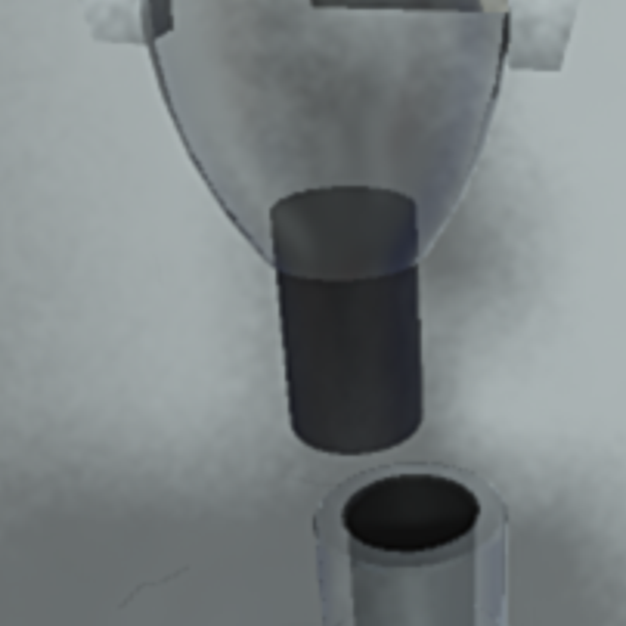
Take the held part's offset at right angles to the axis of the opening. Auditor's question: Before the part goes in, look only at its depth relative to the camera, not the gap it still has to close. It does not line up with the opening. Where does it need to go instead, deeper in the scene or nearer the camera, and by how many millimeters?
Deeper in the scene, 1 mm

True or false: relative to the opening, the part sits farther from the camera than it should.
False

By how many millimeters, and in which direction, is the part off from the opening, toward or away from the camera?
1 mm toward the camera

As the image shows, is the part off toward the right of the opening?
No

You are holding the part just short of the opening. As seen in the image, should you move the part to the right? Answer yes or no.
Yes
